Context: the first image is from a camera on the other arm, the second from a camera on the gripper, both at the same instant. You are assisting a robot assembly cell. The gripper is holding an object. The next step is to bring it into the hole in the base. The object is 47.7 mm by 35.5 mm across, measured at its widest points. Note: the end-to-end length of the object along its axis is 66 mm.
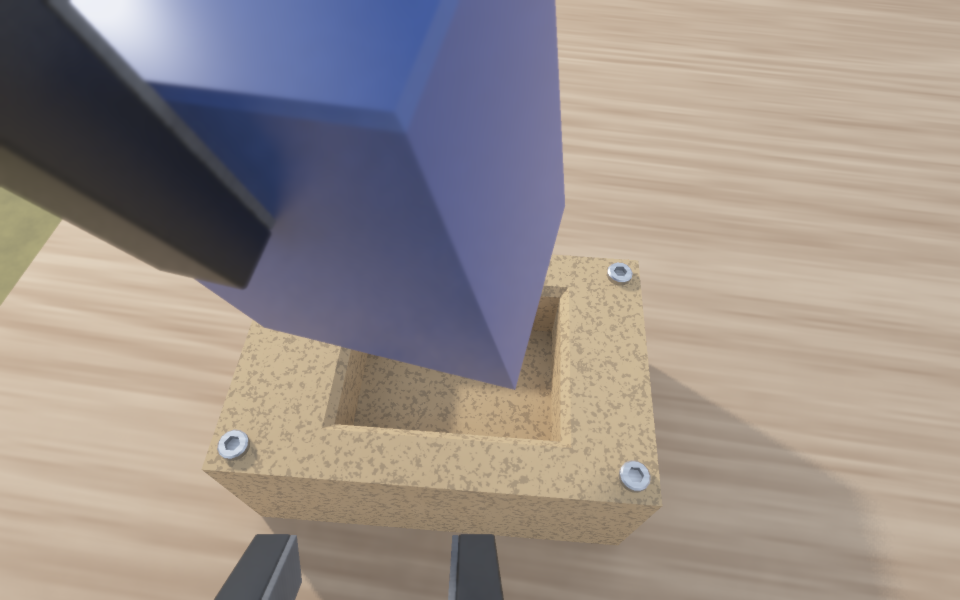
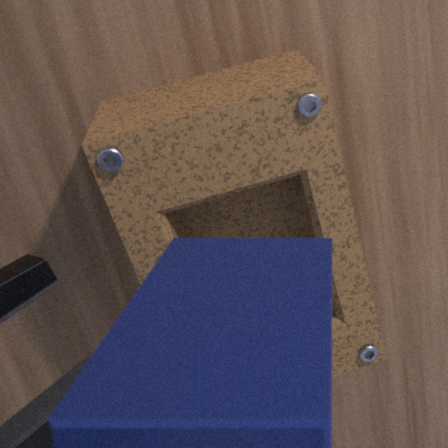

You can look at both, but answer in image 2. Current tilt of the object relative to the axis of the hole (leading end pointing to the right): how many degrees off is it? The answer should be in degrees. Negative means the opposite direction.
+12
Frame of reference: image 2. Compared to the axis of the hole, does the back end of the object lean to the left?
yes
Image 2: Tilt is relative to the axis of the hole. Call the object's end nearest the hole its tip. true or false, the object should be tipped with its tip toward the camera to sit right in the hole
true
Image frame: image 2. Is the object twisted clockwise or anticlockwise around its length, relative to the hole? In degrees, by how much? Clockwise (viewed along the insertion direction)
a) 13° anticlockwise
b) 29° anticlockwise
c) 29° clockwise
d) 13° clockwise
d
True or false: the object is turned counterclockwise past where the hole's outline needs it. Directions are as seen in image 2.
False
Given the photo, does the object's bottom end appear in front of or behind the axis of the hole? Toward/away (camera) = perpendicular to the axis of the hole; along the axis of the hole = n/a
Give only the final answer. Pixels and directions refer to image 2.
in front
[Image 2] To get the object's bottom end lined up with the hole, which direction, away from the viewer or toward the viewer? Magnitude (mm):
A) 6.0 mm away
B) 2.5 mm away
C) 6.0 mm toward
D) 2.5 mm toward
A
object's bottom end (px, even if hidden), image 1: [415, 268]
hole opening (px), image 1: [455, 352]
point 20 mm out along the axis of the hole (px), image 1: [453, 307]
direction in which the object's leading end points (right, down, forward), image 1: [0.16, 0.39, 0.91]
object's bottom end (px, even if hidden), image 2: [257, 331]
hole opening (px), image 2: [257, 272]
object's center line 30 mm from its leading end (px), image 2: [238, 410]
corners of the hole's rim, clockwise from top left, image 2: [164, 216], [301, 177], [338, 321], [218, 358]
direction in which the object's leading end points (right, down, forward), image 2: [0.00, -0.30, 0.95]
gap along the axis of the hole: 36.4 mm
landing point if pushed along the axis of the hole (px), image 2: [243, 257]
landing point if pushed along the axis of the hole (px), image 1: [427, 359]
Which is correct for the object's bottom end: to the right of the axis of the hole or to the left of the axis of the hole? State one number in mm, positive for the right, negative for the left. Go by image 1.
-6.7
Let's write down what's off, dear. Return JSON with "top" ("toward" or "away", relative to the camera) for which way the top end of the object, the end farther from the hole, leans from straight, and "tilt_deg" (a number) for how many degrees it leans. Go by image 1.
{"top": "toward", "tilt_deg": 9}
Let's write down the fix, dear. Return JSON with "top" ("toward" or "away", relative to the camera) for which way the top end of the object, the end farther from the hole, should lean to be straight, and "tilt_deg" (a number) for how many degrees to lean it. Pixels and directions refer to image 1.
{"top": "away", "tilt_deg": 9}
